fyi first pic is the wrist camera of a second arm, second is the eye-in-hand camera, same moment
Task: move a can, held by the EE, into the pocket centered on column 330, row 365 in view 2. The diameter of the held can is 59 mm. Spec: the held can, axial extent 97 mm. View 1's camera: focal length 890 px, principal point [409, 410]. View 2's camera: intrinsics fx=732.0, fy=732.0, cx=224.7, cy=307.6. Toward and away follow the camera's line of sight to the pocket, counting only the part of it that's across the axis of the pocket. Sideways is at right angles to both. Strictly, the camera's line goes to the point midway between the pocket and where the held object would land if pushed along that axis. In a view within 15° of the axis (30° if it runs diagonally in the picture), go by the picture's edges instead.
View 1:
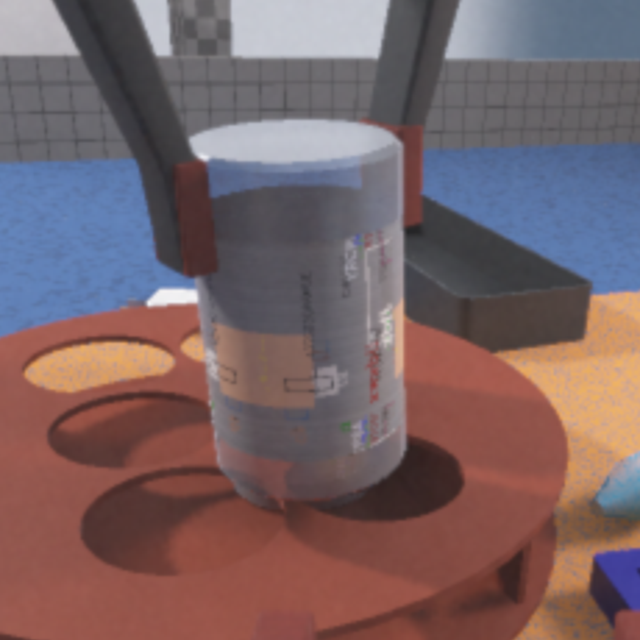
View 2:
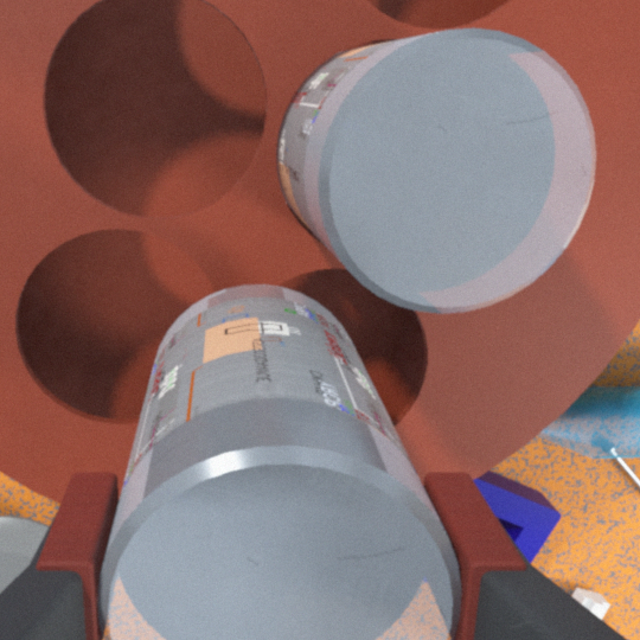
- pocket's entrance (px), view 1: [374, 472]
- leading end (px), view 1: [312, 452]
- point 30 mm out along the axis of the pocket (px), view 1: [377, 392]
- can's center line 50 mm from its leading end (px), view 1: [302, 305]
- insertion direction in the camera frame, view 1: [-0.04, 0.90, 0.44]
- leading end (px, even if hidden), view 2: [255, 381]
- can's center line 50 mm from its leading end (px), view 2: [264, 469]
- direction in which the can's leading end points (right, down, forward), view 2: [0.00, -0.29, 0.96]
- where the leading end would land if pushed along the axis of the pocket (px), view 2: [250, 363]
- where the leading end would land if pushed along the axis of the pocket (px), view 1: [312, 492]
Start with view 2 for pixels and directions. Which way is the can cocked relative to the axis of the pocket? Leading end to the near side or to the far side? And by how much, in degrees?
far side, 1.4°
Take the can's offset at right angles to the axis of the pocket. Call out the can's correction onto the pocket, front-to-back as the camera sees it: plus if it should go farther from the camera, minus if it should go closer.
+10 mm
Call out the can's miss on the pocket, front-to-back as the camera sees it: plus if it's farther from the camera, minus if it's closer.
-10 mm
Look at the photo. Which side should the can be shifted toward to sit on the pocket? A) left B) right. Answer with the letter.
B
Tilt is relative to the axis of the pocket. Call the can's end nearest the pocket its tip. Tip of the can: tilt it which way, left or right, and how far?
3.3° to the left
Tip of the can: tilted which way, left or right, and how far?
3.3° to the right
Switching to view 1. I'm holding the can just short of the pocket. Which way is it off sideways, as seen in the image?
Left.
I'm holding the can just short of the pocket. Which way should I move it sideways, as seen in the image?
Right.
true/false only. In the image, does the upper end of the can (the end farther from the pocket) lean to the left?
true
